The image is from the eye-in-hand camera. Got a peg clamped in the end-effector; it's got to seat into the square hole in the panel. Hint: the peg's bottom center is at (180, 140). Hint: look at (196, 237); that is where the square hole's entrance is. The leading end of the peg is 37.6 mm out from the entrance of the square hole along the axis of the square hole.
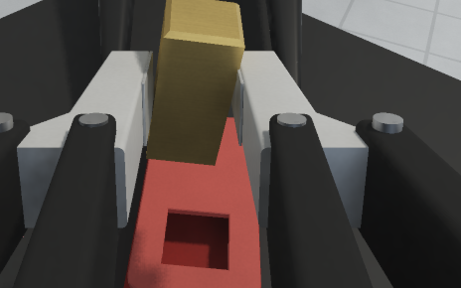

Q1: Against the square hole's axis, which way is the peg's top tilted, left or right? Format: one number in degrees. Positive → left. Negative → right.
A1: -5

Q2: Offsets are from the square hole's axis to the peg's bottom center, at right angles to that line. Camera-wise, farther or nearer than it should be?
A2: Farther

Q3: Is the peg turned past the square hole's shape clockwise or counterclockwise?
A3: counterclockwise

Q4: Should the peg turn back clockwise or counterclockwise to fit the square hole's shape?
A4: clockwise

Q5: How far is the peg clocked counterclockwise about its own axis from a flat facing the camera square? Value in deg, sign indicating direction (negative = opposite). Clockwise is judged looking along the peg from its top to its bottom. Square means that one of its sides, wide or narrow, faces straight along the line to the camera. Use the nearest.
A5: 7

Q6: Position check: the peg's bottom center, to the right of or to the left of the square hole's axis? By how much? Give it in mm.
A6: 6.6 mm left

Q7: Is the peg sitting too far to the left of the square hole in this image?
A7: Yes

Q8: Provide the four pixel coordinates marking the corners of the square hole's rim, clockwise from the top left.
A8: (168, 208), (229, 214), (228, 269), (160, 263)

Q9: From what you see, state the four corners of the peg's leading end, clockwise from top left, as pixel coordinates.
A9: (154, 118), (208, 124), (209, 164), (150, 158)

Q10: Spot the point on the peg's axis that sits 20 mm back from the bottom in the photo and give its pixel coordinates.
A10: (191, 82)

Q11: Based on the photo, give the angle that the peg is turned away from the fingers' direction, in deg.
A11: 71

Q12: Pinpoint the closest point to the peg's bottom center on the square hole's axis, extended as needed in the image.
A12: (205, 149)

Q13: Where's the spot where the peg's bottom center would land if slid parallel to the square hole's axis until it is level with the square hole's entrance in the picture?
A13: (175, 229)
